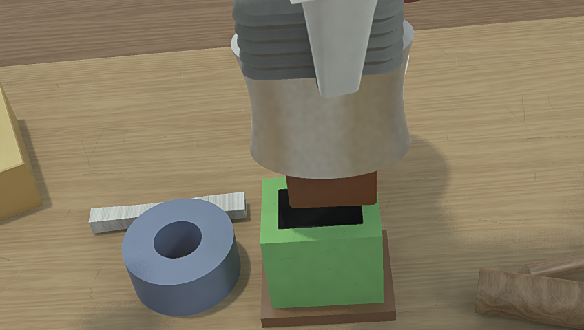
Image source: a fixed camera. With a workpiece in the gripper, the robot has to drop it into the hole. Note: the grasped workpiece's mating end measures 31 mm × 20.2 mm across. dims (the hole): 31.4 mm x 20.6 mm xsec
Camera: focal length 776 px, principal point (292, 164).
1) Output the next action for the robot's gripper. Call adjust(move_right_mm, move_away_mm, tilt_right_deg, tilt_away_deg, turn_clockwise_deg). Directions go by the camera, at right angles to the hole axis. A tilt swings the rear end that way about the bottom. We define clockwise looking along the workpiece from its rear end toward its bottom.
adjust(-5.6, 0.4, 0, 1, -2)

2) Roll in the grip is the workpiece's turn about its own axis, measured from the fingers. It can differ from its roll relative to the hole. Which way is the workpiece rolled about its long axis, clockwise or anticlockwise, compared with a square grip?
Clockwise

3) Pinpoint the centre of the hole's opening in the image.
(319, 206)

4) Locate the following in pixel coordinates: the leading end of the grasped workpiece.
(333, 186)

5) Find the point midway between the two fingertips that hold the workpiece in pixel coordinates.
(318, 43)

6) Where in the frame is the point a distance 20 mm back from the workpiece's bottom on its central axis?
(330, 147)

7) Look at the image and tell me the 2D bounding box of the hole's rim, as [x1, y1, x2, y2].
[277, 184, 363, 229]

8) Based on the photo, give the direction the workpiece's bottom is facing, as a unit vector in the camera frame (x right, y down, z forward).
[0.09, 0.70, 0.71]

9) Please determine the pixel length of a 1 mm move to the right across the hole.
2.7

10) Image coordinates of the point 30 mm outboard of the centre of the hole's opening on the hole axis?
(314, 147)

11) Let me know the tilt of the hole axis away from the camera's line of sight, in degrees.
42.9

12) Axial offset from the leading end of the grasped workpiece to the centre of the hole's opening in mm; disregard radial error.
10 mm

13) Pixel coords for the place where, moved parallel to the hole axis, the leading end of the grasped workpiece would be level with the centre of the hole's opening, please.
(334, 205)
